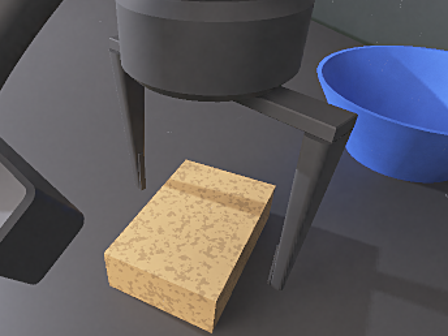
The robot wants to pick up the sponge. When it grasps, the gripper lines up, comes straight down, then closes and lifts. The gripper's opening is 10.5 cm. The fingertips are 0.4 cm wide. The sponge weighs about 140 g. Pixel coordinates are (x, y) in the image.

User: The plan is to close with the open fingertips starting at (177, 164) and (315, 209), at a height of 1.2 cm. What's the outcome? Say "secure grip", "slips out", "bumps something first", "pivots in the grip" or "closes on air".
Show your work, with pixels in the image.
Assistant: Way in: clear.
Between the pads: nothing. They close 0.6 cm to the side of it.
Answer: closes on air
